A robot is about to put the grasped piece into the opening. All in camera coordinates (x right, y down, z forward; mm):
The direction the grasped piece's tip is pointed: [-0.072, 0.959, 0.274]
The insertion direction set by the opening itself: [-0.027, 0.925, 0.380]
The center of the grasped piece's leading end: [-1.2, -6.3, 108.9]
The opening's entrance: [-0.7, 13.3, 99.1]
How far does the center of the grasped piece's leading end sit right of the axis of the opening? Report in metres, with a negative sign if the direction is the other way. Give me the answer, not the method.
-0.0008
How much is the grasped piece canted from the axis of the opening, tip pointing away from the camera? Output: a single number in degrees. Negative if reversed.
-6
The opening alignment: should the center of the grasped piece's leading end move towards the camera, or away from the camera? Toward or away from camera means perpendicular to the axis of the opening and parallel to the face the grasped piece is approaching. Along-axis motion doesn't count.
Towards
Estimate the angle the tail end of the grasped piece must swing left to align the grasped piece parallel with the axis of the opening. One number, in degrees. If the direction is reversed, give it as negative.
3
